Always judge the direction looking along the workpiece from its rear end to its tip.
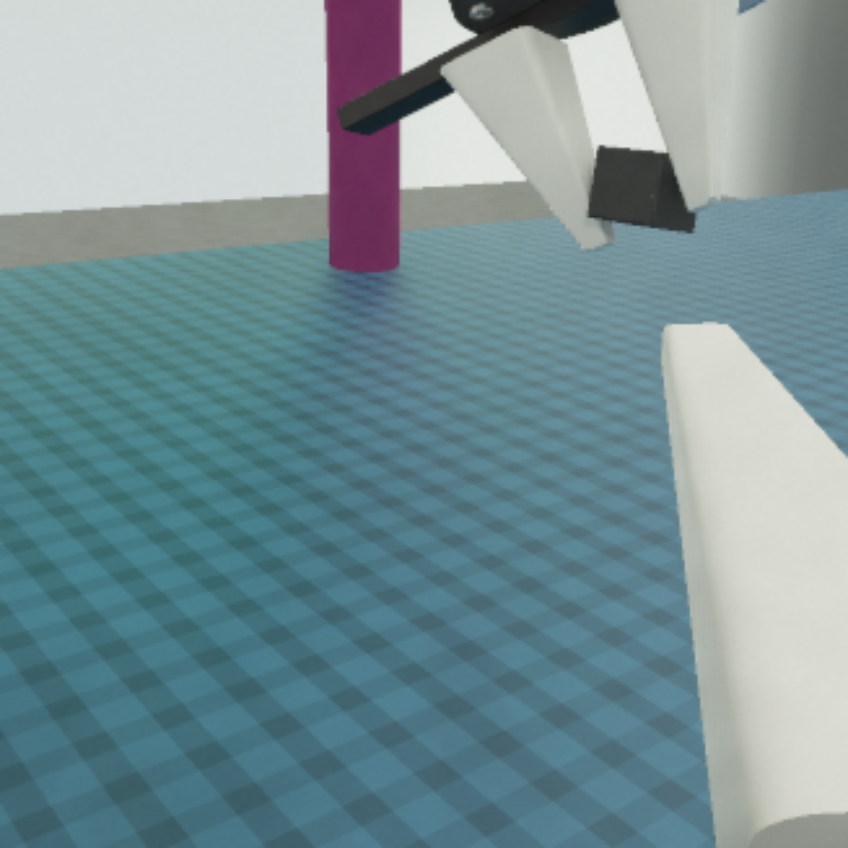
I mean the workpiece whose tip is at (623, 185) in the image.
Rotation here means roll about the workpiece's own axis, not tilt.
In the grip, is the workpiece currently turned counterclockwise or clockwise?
Counterclockwise
